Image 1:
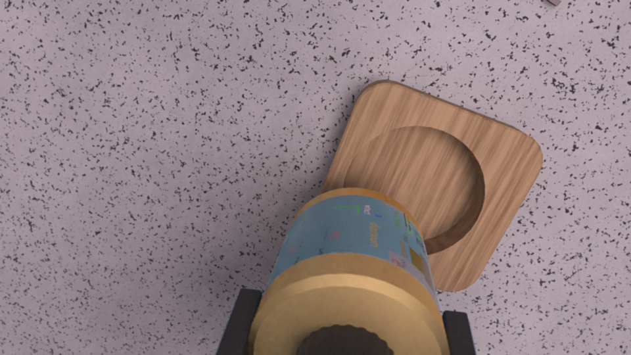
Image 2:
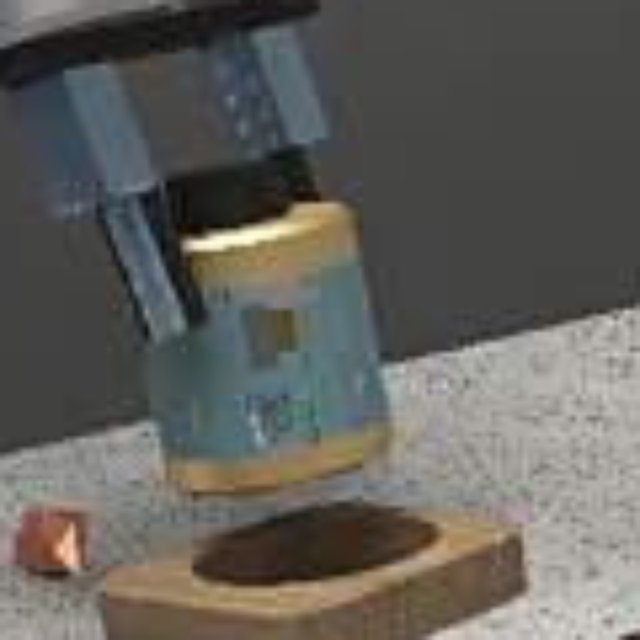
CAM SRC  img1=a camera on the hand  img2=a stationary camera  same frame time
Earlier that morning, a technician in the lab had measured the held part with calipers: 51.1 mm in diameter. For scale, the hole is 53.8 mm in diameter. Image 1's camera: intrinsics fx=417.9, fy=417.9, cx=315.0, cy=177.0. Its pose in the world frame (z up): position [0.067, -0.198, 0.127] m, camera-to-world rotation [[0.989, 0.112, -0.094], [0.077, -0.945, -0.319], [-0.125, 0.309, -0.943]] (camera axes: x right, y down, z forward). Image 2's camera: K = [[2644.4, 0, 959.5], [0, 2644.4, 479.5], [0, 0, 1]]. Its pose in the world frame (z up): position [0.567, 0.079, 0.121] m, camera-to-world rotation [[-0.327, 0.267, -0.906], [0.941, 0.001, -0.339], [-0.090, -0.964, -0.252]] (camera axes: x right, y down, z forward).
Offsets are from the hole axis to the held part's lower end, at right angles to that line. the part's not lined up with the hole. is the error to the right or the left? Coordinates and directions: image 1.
to the left

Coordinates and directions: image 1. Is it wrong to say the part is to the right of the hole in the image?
Yes

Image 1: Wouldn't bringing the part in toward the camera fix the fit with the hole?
Yes

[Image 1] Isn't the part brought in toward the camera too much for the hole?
No

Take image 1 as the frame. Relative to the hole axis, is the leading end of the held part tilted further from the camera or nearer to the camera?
nearer

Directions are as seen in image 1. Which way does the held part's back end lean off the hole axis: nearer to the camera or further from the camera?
further
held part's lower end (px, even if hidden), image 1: [354, 248]
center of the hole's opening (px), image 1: [412, 194]
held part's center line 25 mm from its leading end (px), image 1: [351, 288]
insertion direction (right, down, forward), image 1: [0.12, -0.31, 0.94]
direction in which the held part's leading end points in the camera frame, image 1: [0.12, -0.36, 0.93]
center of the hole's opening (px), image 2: [317, 549]
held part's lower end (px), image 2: [284, 468]
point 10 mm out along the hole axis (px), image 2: [310, 505]
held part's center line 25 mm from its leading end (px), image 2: [262, 361]
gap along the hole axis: 13.1 mm
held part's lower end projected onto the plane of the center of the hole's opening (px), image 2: [293, 523]
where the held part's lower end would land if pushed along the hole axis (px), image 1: [355, 233]

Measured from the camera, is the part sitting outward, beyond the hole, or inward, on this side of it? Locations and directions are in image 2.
Outward
